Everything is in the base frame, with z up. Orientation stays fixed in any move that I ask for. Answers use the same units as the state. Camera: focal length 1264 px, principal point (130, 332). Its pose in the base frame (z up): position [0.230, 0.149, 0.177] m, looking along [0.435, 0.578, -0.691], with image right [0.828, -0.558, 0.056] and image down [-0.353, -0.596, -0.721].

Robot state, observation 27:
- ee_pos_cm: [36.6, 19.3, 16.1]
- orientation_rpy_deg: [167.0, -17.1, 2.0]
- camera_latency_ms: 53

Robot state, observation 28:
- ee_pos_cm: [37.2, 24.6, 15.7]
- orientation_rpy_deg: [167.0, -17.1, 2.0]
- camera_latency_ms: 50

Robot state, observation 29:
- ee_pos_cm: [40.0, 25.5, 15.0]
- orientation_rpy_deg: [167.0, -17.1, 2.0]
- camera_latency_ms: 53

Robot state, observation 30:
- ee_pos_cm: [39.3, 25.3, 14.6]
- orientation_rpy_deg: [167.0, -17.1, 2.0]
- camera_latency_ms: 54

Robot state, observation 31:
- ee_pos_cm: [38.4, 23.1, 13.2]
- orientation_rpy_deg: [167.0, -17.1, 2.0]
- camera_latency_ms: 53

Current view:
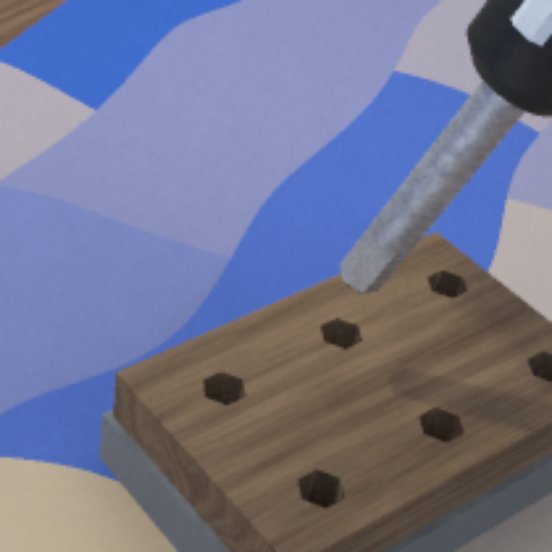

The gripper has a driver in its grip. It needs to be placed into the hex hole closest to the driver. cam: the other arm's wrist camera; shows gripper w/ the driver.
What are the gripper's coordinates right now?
[38.4, 23.1, 13.2]
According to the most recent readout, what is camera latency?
53 ms
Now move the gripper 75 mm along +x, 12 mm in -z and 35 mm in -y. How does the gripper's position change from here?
[7.5, -3.5, -1.2]
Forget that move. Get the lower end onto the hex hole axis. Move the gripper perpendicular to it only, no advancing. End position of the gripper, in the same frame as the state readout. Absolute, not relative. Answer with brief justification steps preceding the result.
Now at [38.4, 23.1, 13.2]
Move by [0.5, 0.5, 0.0]
x: 38.4 + 0.5 = 38.9
y: 23.1 + 0.5 = 23.6
z: 13.2 + 0.0 = 13.2
Answer: [38.9, 23.6, 13.2]
